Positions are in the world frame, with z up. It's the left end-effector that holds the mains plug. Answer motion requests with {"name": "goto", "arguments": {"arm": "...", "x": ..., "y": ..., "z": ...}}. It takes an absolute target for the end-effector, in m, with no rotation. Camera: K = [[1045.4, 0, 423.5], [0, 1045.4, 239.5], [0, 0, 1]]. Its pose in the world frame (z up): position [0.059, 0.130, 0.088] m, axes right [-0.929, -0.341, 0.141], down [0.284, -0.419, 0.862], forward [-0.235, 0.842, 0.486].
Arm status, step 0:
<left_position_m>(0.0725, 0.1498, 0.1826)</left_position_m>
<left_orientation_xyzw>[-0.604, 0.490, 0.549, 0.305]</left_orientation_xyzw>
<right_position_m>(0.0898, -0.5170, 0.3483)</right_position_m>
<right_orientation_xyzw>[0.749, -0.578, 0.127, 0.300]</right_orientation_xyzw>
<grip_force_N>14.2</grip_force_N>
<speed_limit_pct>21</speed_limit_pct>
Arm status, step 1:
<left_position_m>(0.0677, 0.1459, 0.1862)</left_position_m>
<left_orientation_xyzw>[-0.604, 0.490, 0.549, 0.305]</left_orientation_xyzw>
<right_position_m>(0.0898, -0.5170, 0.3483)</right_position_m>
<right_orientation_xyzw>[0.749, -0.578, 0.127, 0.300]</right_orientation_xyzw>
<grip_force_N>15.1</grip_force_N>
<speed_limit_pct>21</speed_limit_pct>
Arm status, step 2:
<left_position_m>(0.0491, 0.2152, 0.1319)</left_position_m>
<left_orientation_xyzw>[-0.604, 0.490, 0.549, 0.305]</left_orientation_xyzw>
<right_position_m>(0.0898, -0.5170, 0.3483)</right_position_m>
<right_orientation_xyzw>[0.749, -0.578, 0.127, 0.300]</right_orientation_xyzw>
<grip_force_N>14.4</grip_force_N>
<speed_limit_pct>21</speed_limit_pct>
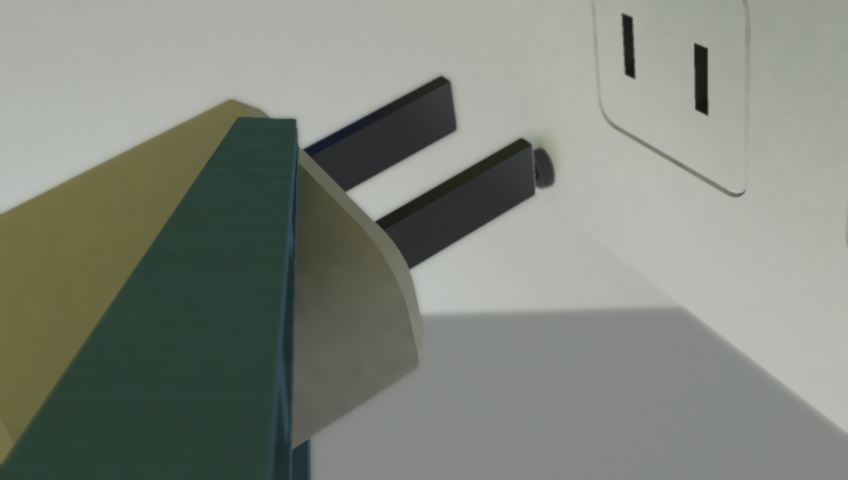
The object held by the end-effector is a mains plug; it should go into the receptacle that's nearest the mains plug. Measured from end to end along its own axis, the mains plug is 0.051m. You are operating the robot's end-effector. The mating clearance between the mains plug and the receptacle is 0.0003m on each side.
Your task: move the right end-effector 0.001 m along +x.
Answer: {"name": "goto", "arguments": {"arm": "right", "x": 0.0908, "y": -0.5170, "z": 0.3483}}
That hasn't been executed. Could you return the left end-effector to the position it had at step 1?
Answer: {"name": "goto", "arguments": {"arm": "left", "x": 0.0677, "y": 0.1459, "z": 0.1862}}
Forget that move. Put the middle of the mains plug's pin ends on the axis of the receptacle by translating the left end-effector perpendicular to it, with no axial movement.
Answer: {"name": "goto", "arguments": {"arm": "left", "x": 0.0491, "y": 0.2154, "z": 0.1303}}
